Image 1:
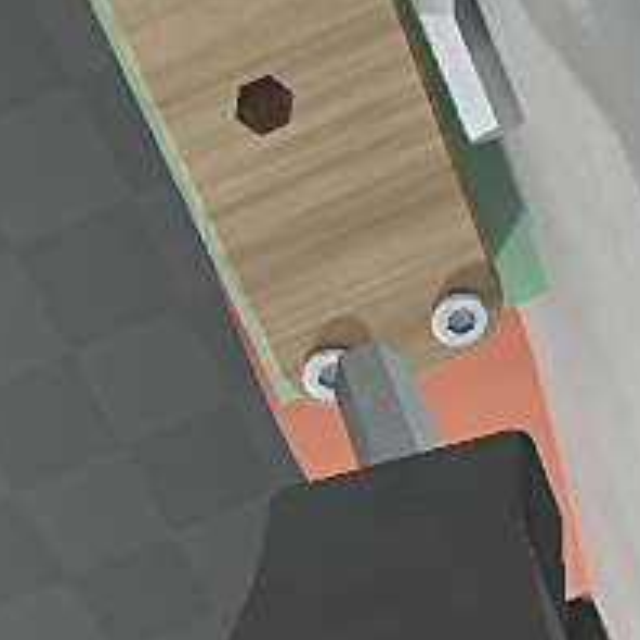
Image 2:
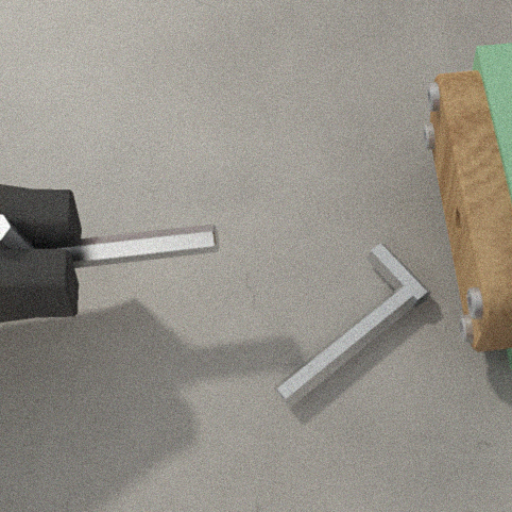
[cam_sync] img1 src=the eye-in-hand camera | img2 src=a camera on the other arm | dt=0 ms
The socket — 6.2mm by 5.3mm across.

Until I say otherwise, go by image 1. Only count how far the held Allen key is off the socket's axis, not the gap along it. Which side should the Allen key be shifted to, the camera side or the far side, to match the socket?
The camera side, 2.5 mm.
